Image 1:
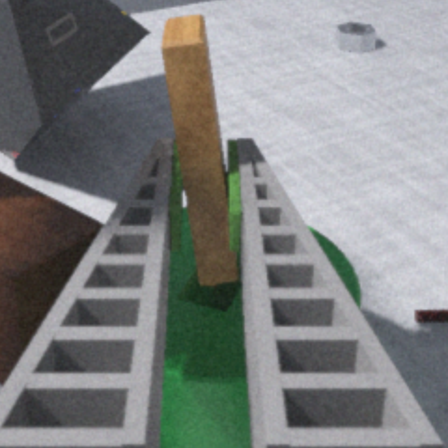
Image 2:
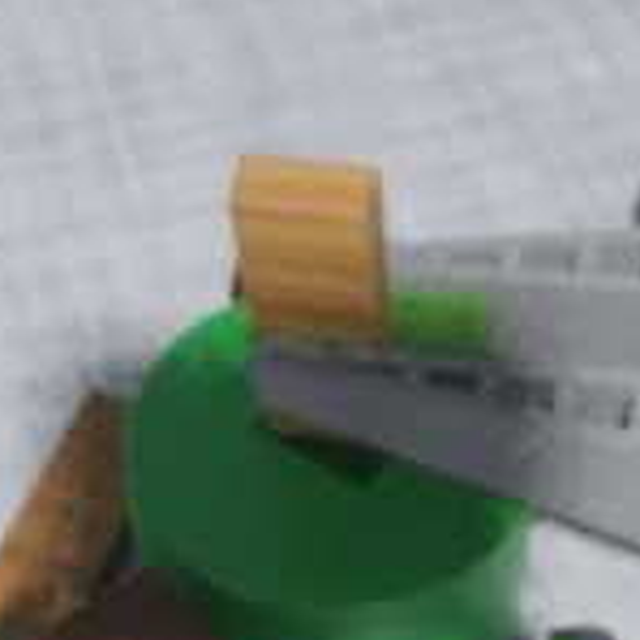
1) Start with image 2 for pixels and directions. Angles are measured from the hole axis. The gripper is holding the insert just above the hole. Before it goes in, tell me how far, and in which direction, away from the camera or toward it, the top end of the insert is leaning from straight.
7 degrees, toward the camera

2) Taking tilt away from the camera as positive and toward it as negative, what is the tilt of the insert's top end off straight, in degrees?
-7°

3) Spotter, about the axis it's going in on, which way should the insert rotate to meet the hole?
Clockwise

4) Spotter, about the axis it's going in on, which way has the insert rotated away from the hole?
Counterclockwise

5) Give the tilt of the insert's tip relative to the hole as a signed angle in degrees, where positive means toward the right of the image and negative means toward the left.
+4°
